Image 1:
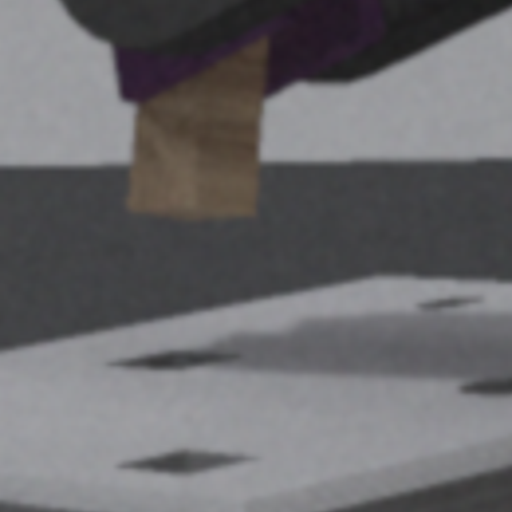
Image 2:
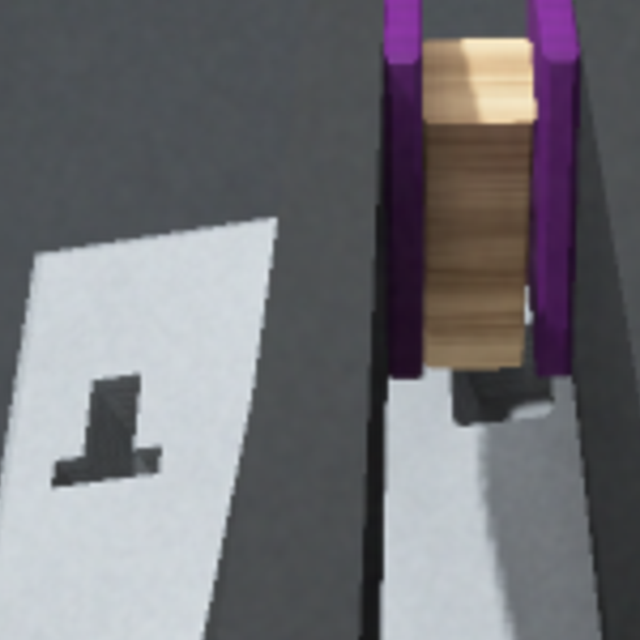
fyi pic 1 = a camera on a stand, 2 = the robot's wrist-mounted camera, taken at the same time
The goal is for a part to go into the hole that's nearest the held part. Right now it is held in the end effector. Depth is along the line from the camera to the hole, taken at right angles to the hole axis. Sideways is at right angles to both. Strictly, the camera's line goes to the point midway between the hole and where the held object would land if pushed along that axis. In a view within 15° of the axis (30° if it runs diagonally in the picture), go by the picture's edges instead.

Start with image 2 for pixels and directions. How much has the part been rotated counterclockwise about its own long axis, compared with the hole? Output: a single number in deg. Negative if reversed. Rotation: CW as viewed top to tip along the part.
0.0

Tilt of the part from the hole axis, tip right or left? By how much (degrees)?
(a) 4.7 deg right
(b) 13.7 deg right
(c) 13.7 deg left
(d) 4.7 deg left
c

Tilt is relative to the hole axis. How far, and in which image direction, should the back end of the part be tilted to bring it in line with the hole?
13.7° to the left

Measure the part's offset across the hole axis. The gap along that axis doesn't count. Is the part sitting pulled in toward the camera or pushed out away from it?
Pulled in toward the camera, 2.2 mm.
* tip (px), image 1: [191, 213]
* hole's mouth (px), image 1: [174, 360]
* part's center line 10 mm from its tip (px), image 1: [201, 78]
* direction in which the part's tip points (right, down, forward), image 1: [-0.06, 1.00, 0.08]
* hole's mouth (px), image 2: [501, 373]
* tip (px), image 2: [473, 326]
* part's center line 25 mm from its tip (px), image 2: [477, 98]
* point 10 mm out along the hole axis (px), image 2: [473, 306]
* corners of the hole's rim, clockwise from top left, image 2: [449, 334], [548, 320], [554, 414], [451, 428]
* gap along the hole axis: 11.2 mm
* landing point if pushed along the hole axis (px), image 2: [504, 400]
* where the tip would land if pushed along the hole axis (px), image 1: [197, 361]
